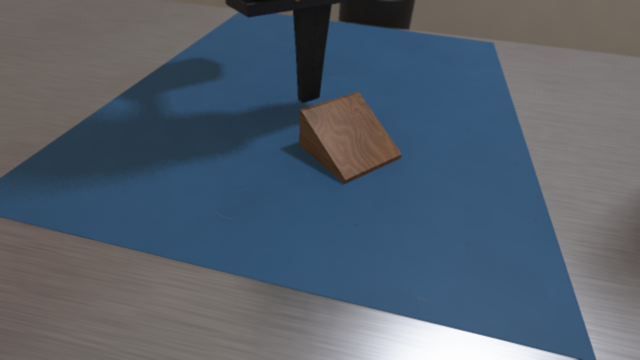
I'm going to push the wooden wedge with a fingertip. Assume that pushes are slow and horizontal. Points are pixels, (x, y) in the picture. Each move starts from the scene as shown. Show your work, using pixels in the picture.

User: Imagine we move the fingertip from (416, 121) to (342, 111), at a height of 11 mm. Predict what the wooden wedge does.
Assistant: Center of mass: (344, 135)
Looking along the push, its line passes 23 mm right of the center of mass.
Pushing on the right turns it counterclockwise.
Answer: It slides, and turns counterclockwise by about 30° (seen from above).

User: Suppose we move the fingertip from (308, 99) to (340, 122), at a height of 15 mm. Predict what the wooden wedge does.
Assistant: Center of mass: (344, 135)
The line of the push goes through the center of mass.
That leaves almost no lever to turn it.
Answer: It slides along with almost no turn.
